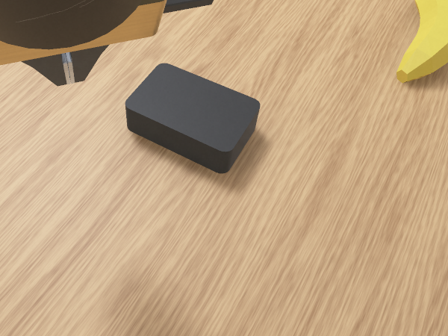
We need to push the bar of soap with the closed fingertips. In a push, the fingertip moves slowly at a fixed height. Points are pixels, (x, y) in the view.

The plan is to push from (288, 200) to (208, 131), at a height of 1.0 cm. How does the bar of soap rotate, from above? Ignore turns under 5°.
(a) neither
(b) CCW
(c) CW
a
